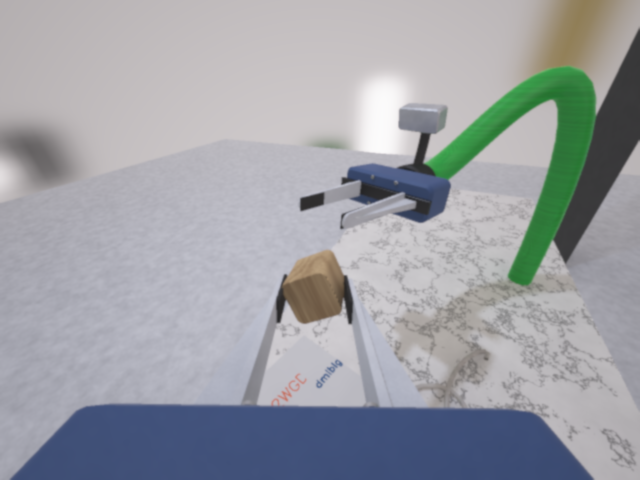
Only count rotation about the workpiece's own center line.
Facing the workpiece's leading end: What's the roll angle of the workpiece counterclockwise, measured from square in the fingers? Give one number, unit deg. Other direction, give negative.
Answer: -25
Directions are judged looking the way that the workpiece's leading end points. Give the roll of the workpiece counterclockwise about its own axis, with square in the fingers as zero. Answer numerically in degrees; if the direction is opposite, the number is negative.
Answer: 25
